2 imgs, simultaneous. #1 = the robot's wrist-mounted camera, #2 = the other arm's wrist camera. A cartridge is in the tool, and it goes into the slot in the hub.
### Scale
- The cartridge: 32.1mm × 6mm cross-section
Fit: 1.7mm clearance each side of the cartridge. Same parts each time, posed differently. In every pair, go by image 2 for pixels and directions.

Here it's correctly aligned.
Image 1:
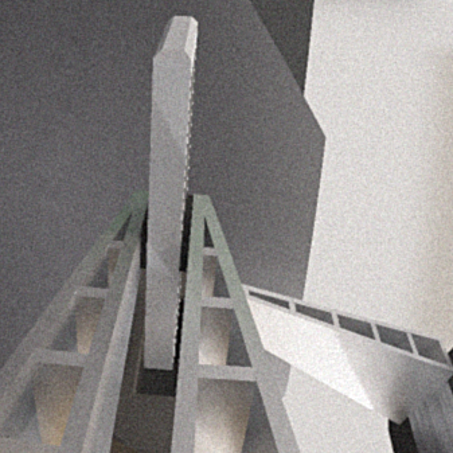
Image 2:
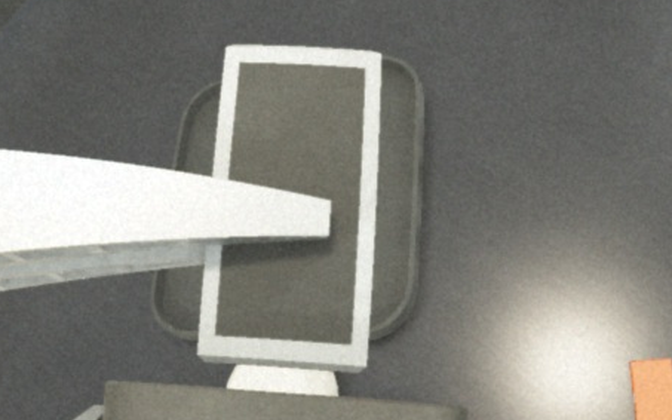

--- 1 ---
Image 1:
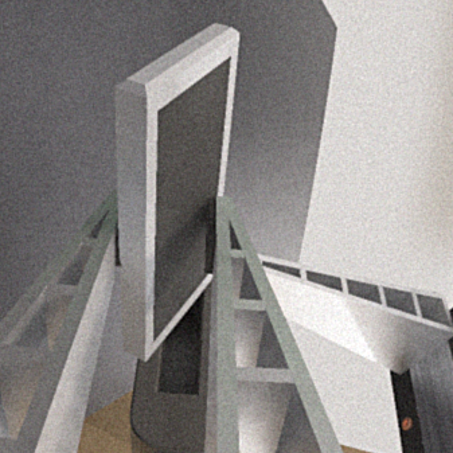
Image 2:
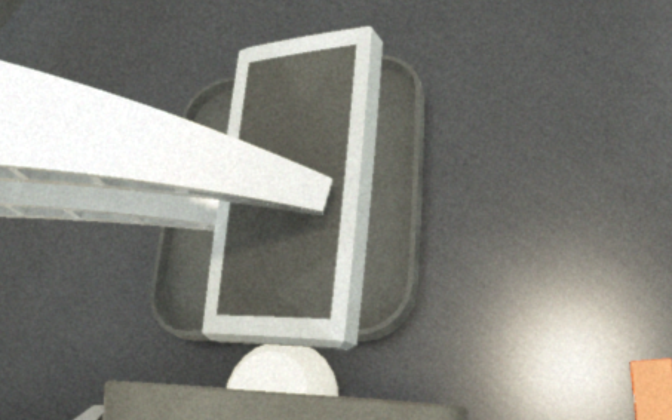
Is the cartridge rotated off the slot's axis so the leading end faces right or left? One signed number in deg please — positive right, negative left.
-2

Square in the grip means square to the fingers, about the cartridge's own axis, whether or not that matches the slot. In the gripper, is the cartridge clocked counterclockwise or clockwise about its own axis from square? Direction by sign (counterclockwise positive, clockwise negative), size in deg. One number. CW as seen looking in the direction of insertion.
-27

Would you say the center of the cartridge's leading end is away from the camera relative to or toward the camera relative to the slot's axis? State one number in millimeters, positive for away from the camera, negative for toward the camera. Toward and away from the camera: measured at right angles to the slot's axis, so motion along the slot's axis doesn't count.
3.1

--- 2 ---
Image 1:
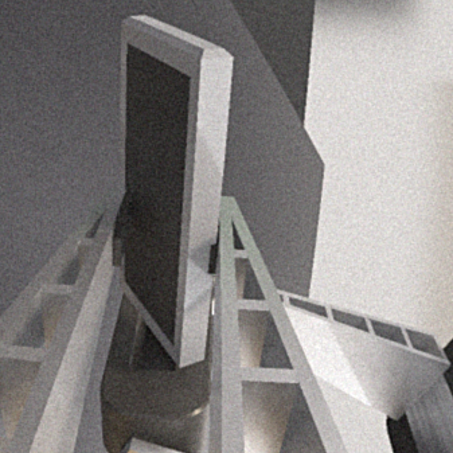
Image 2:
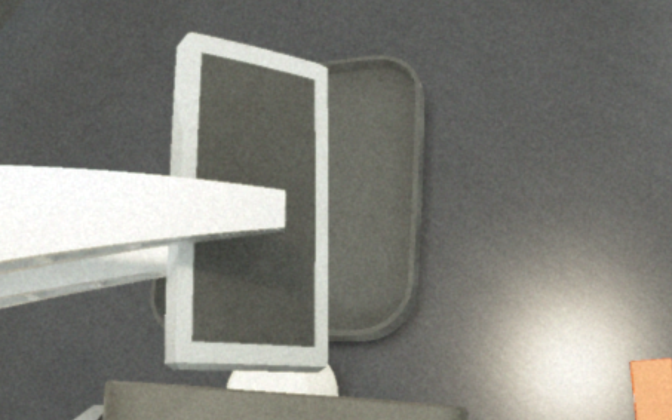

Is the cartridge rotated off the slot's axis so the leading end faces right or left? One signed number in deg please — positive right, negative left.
3

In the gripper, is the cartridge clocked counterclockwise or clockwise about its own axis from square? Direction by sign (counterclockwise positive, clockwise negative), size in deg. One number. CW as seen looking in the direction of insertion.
32

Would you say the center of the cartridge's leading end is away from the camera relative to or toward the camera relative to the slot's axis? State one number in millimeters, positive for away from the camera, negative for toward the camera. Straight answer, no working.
0.1
